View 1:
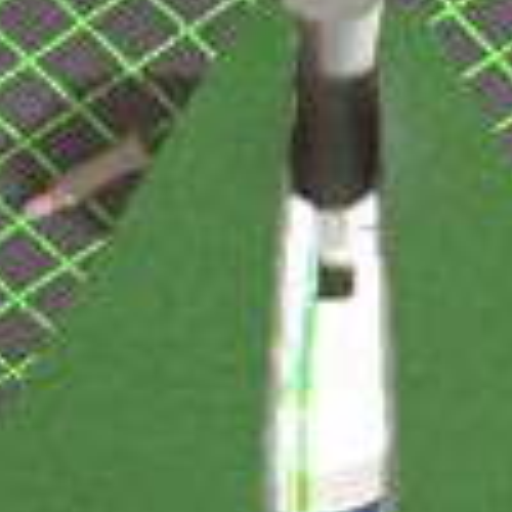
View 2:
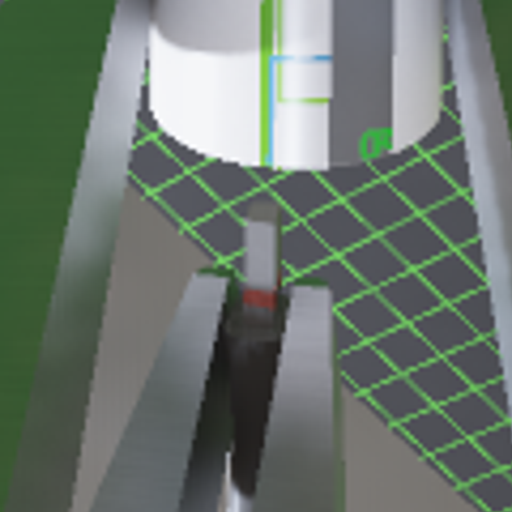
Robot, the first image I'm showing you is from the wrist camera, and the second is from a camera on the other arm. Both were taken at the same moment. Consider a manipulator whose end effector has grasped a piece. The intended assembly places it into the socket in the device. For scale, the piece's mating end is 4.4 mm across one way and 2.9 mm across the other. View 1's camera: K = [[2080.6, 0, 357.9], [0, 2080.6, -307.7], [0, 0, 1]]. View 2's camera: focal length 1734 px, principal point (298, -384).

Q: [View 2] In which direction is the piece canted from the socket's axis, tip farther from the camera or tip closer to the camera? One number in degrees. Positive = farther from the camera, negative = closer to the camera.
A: 0
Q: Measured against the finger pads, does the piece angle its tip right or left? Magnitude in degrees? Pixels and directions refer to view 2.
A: 0 degrees
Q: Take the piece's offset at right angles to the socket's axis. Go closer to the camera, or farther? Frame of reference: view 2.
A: Farther.
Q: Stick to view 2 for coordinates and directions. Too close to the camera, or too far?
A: Too close.
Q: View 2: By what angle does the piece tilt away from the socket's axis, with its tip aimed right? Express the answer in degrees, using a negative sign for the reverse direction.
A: 0
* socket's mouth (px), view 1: (335, 275)
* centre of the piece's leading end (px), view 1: (333, 231)
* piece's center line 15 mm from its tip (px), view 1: (334, 125)
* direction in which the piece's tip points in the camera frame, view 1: [-0.01, 0.70, 0.72]
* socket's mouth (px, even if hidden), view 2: (265, 109)
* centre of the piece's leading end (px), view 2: (263, 212)
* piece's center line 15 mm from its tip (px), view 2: (261, 364)
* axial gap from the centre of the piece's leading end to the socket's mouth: 0.0094 m
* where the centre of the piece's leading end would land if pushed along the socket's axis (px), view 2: (264, 115)
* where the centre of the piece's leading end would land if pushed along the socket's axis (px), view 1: (332, 290)
